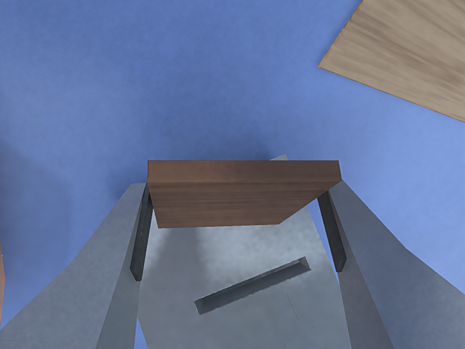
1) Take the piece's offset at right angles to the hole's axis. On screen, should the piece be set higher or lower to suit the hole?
lower
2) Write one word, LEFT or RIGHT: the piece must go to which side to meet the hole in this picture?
RIGHT
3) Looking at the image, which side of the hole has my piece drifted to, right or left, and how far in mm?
Left, 11.9 mm
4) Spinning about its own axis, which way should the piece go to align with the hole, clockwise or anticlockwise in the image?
It should go anticlockwise.
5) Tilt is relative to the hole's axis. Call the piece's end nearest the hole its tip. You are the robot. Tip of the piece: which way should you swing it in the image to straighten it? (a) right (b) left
a
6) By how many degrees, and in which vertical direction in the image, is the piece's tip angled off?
13° down
